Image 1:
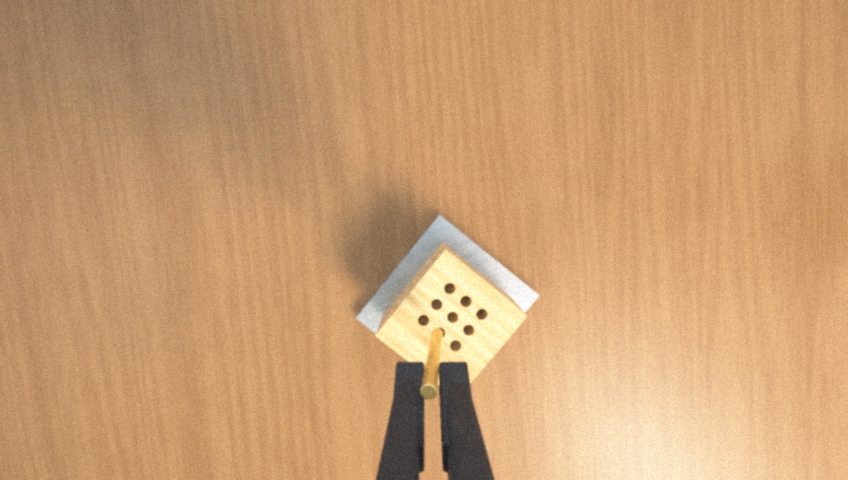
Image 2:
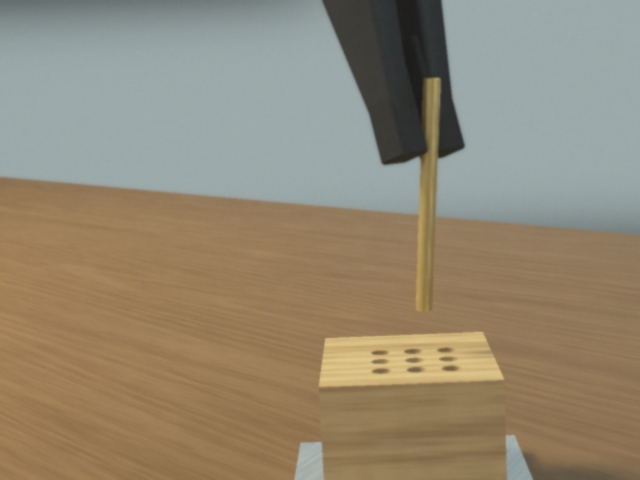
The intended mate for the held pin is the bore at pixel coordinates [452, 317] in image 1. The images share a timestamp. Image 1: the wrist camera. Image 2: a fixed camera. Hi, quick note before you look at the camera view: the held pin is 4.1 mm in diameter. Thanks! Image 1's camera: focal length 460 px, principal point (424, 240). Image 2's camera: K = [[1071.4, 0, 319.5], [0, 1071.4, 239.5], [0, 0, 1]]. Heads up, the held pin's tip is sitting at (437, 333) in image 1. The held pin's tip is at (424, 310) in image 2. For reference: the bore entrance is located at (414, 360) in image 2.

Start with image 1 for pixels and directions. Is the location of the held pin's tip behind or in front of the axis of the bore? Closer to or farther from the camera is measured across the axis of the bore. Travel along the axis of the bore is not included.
behind

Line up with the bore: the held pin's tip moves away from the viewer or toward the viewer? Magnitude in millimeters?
2.0 mm toward

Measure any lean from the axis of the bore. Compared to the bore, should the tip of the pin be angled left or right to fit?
Left.

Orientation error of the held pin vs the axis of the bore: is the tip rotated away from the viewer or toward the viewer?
away

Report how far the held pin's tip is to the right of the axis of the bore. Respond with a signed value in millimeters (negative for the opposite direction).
-6.8

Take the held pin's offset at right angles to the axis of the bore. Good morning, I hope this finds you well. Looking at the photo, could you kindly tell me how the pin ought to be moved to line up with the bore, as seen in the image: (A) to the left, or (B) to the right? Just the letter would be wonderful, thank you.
B
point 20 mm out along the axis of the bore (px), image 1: (456, 332)
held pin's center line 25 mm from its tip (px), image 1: (434, 353)
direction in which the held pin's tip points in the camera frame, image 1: [0.07, -0.06, 1.00]
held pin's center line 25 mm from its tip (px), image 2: (427, 208)
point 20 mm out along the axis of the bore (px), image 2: (411, 277)
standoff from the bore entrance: 10.5 mm
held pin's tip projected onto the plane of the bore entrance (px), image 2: (425, 352)
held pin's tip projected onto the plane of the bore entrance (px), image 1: (436, 325)
